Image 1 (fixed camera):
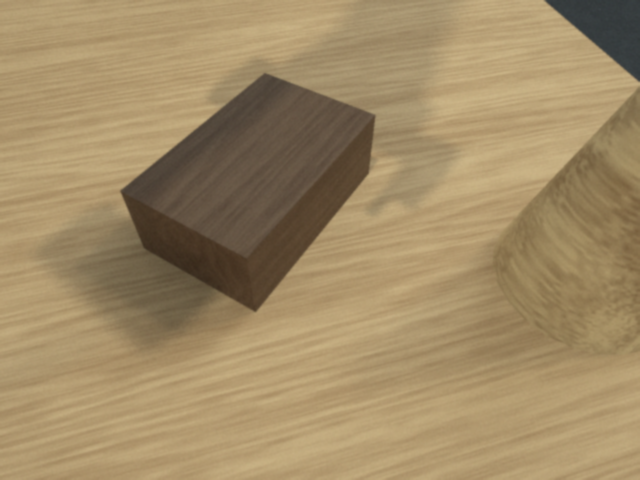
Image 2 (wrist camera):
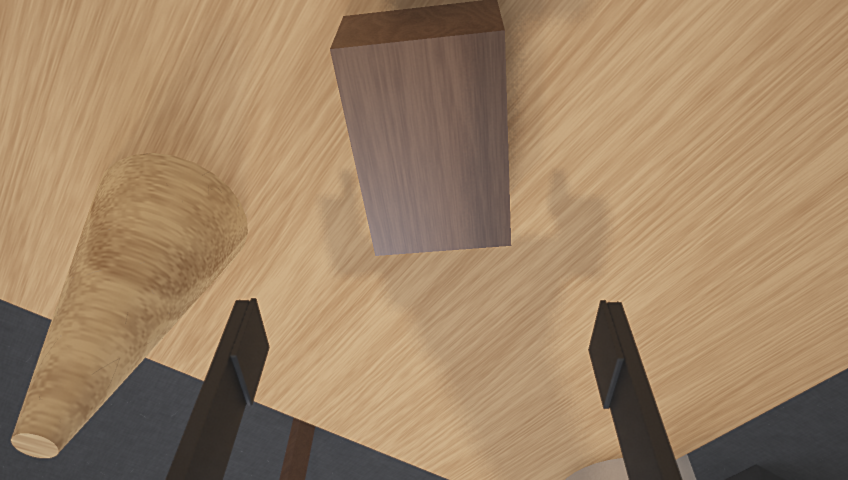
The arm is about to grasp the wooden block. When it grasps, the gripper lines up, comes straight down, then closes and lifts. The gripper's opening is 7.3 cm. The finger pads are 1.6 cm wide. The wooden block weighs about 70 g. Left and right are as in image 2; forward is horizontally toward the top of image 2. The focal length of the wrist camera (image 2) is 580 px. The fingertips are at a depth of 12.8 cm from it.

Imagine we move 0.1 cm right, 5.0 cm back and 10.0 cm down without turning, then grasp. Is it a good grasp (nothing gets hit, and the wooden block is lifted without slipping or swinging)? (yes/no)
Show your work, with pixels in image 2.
Open fingertips: (345, 228) and (522, 228)
Their height above the table: 0.4 cm
Way in: clear.
The fingers overlap it by 2.5 cm from their tips.
They meet a corner or a slope.
That's too steep for friction to hold.
Answer: no
